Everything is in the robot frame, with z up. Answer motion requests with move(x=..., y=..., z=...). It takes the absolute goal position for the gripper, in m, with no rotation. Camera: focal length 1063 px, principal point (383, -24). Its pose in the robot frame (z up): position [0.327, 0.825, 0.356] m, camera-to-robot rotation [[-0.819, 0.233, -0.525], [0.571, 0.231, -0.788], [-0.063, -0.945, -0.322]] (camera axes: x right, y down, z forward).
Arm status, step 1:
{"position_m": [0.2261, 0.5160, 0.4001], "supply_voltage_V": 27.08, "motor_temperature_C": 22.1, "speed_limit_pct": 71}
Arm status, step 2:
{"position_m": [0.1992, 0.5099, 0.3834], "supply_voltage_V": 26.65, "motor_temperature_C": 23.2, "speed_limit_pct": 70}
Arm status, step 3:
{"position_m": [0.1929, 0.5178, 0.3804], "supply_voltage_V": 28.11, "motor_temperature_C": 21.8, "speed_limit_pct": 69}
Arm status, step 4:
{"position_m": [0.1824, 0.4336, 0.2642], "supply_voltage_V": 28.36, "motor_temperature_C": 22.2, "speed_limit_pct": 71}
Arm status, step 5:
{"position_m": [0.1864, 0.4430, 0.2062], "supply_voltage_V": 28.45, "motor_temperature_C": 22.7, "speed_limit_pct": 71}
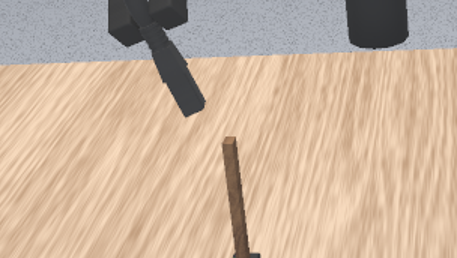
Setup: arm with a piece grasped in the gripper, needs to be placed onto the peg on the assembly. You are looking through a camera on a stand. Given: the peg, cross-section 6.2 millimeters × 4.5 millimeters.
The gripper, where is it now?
[0.1864, 0.4430, 0.2062]
